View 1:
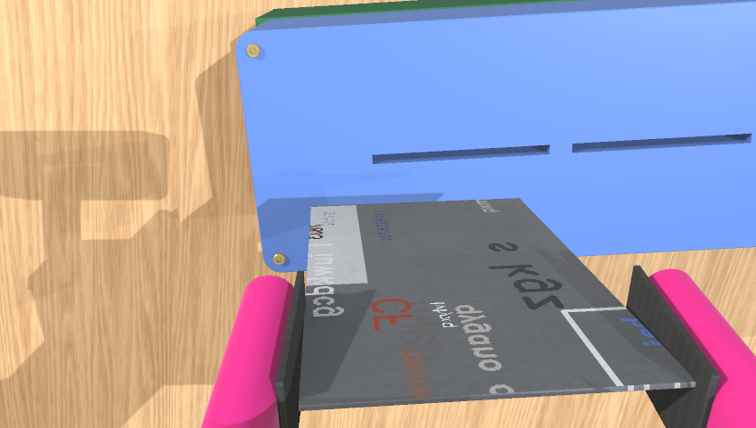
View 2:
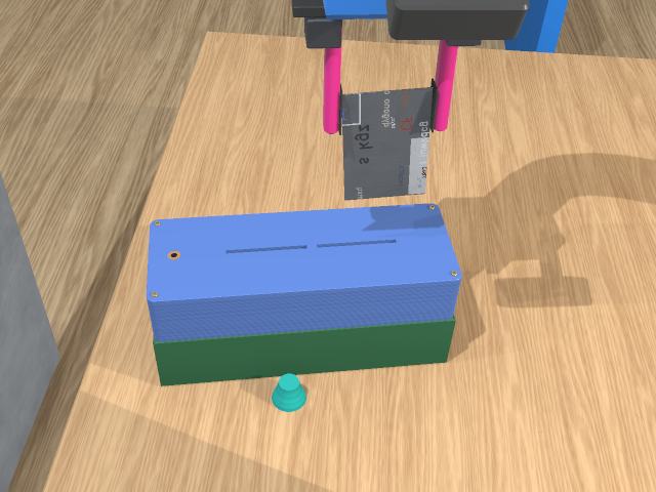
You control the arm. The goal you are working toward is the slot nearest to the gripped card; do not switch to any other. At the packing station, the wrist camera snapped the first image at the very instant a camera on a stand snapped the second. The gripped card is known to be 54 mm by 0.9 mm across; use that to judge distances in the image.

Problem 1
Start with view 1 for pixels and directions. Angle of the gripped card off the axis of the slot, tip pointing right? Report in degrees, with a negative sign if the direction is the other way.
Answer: -5
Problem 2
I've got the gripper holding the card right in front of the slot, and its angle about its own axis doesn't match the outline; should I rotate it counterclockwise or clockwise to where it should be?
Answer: Rotate it 2° counterclockwise.
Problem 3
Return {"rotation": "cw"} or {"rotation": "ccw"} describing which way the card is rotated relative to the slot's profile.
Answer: {"rotation": "cw"}
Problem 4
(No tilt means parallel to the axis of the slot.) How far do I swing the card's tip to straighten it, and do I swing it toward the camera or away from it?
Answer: 2°, toward the camera
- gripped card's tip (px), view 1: (416, 203)
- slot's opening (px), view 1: (460, 154)
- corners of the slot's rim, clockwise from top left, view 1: (371, 154), (549, 144), (549, 154), (372, 164)
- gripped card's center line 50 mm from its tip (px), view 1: (452, 284)
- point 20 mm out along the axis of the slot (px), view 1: (469, 174)
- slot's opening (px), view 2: (356, 243)
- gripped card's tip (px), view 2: (384, 196)
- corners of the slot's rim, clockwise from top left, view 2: (316, 244), (395, 239), (396, 242), (317, 247)
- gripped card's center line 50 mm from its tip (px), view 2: (386, 138)
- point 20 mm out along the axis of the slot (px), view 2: (358, 222)
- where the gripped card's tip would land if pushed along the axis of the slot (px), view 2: (379, 241)
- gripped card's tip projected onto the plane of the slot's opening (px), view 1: (408, 157)
